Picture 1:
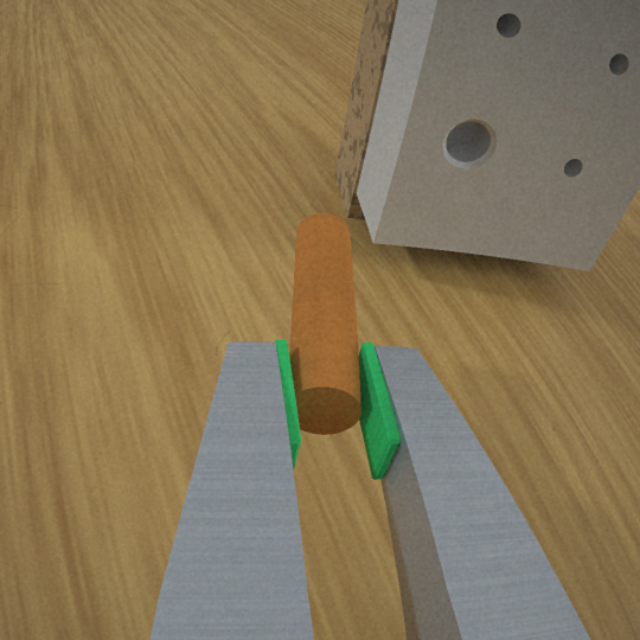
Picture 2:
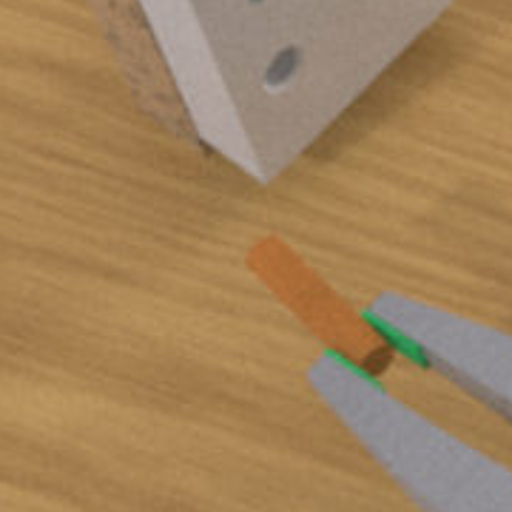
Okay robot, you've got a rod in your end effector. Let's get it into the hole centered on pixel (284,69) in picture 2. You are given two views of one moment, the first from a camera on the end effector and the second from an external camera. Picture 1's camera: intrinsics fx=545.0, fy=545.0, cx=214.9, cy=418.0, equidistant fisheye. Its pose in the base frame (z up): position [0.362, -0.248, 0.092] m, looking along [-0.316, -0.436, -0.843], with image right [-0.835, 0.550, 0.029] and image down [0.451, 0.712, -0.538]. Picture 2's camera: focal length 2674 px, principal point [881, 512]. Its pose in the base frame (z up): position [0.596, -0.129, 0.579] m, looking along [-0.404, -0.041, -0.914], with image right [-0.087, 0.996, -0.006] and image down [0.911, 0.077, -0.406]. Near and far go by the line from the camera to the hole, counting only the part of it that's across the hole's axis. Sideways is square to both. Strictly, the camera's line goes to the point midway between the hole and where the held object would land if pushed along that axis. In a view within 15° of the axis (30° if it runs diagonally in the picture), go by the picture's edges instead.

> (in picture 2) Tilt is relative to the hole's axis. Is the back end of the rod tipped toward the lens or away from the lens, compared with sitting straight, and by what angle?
Toward the lens, 7°
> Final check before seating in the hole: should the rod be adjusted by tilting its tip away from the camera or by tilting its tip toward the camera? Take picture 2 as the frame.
It should be adjusted by tilting its tip 7° toward the camera.
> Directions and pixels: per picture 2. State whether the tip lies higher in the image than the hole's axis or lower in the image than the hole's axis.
Lower
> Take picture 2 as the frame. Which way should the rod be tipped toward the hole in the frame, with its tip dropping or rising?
dropping
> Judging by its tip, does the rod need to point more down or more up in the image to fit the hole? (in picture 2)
down
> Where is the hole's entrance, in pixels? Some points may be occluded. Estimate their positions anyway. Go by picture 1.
[470, 144]
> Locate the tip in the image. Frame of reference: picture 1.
[323, 235]
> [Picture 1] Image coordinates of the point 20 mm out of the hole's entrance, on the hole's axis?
[503, 194]
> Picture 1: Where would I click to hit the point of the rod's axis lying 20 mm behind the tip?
[324, 302]
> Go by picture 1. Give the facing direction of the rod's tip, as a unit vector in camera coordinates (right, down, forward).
[0.14, -0.79, 0.60]
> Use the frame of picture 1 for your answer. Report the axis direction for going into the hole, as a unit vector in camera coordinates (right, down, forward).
[-0.01, -0.84, 0.54]
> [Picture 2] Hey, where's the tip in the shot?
[263, 252]
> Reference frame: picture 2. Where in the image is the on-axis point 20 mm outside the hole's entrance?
[346, 113]
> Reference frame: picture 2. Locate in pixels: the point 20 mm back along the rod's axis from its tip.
[315, 303]
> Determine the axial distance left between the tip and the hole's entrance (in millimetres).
23
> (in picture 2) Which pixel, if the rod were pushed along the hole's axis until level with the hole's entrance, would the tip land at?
[192, 199]
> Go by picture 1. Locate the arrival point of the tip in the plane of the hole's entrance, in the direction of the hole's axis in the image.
[307, 171]
